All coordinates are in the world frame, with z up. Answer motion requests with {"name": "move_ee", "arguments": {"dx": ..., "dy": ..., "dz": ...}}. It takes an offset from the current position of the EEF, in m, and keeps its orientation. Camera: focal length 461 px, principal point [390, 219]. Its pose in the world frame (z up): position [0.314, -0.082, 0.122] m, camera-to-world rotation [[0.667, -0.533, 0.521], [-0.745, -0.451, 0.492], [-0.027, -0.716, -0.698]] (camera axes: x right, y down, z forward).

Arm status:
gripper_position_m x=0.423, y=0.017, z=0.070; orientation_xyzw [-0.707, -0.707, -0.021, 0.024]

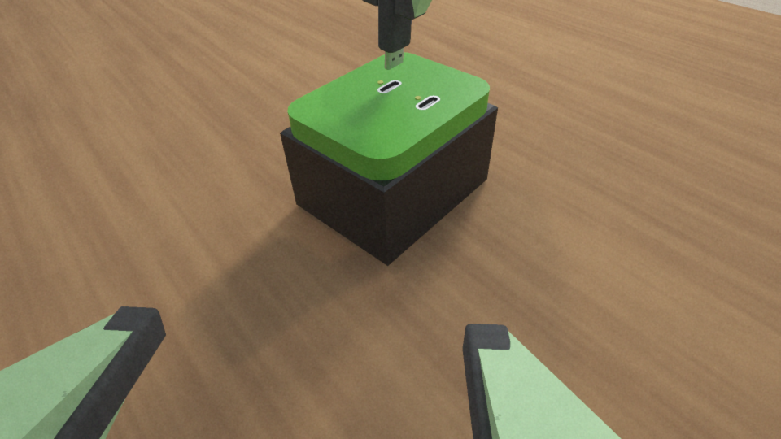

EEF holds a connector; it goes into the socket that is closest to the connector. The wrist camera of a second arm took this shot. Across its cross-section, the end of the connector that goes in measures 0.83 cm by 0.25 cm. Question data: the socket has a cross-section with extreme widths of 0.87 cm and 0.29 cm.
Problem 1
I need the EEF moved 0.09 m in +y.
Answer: {"name": "move_ee", "arguments": {"dx": 0.000, "dy": 0.090, "dz": 0.000}}

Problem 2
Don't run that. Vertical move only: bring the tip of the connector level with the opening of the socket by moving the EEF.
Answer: {"name": "move_ee", "arguments": {"dx": 0.000, "dy": 0.000, "dz": -0.007}}

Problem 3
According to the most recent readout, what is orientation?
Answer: [-0.707, -0.707, -0.021, 0.024]
